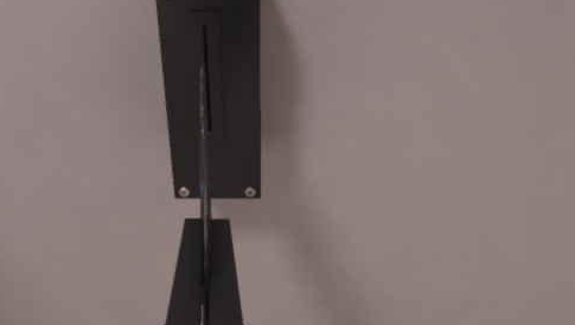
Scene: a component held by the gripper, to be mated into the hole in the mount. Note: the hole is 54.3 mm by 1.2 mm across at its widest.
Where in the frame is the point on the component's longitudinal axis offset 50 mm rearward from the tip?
(204, 204)
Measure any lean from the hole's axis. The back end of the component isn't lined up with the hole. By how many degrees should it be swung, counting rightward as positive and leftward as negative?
-5.1°
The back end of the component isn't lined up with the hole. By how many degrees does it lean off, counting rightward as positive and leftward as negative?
+5.1°
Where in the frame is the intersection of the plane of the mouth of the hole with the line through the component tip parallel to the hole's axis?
(207, 81)
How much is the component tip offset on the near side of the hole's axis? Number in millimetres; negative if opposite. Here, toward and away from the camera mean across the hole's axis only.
-0.1
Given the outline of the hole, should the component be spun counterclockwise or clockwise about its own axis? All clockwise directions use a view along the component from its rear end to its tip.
counterclockwise
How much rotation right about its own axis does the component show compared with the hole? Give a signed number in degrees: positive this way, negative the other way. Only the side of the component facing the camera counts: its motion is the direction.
3.8
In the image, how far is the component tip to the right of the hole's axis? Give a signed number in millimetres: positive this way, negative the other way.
0.0
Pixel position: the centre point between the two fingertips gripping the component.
(206, 244)
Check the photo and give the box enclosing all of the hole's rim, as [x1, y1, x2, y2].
[202, 27, 211, 130]
